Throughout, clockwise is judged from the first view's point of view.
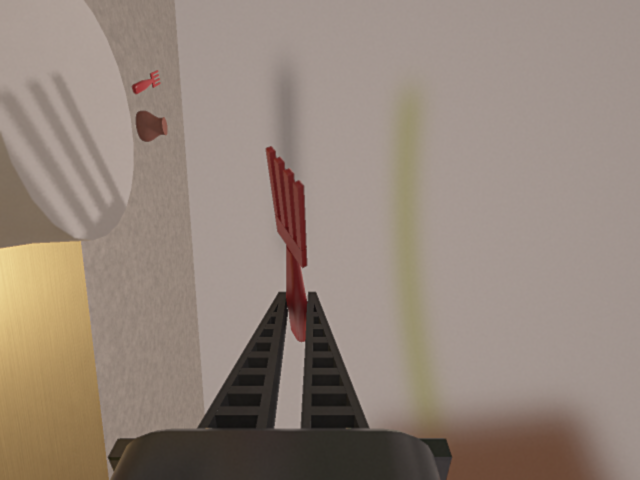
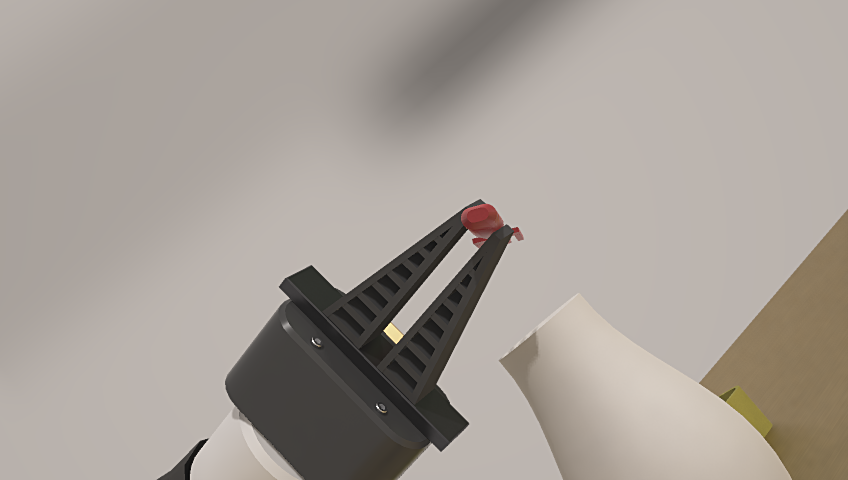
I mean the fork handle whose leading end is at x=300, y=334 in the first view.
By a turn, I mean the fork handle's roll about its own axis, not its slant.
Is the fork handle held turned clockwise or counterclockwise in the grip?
Counterclockwise
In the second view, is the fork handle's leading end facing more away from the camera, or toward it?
Toward
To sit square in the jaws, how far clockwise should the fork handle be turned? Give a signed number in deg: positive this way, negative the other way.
31
